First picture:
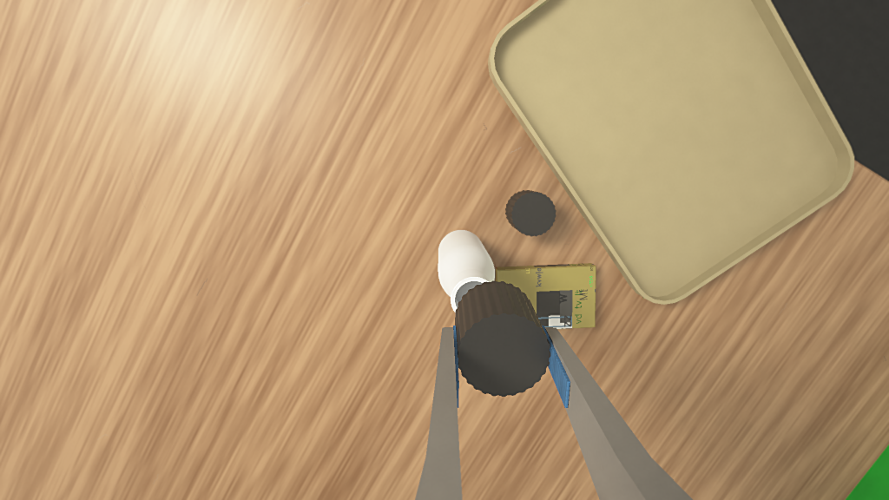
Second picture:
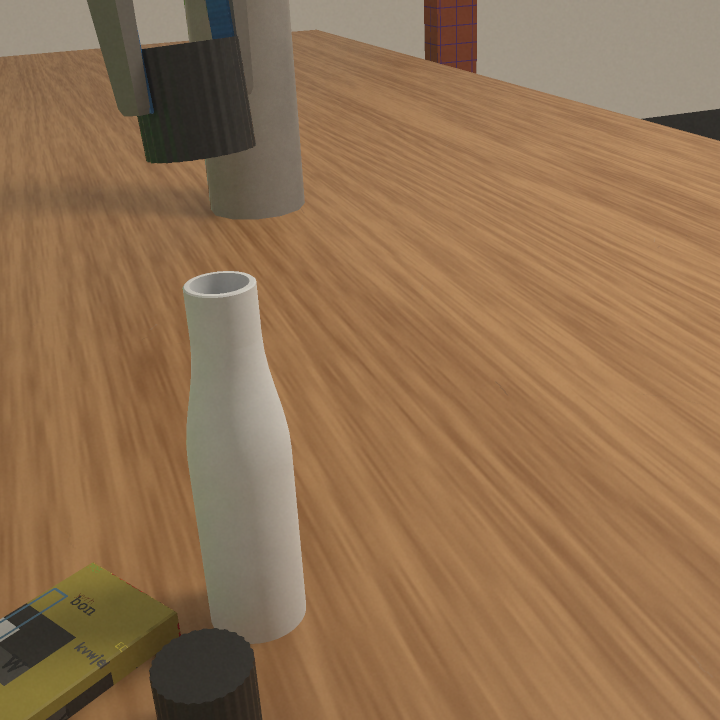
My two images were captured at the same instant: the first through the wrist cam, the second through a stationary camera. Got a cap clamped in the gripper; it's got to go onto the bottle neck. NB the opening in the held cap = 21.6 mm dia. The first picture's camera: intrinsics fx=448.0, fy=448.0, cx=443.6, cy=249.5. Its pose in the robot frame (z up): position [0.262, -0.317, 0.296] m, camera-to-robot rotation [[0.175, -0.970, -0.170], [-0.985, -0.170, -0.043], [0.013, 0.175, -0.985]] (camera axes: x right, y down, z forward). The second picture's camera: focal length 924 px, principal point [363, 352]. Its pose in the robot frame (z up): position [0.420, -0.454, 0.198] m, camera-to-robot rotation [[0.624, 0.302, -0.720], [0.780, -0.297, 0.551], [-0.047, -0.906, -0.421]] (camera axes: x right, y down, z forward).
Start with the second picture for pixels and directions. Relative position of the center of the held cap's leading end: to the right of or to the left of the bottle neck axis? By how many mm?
0.5 mm left
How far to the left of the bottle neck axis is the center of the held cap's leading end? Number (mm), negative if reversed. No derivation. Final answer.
0.5
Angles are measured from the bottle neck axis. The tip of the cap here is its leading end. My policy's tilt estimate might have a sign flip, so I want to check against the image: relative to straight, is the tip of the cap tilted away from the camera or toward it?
The tip is tilted toward the camera.
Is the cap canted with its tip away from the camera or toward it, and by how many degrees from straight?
Tip toward the camera, 5.7°
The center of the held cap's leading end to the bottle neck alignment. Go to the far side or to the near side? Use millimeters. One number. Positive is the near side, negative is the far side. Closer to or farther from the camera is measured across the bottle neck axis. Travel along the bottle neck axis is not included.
-5.9
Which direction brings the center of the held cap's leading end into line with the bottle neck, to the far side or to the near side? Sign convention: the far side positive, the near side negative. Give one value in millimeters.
5.9
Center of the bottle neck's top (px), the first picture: [473, 299]
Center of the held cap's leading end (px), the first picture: [494, 317]
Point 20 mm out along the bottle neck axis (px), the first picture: [478, 314]
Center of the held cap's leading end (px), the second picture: [201, 152]
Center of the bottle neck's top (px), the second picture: [219, 283]
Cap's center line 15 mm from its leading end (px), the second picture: [190, 90]
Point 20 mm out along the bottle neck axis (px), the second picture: [210, 211]
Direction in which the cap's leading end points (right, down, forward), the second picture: [0.13, 0.93, 0.34]
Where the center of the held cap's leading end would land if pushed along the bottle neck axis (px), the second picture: [218, 290]
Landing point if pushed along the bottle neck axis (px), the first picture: [483, 289]
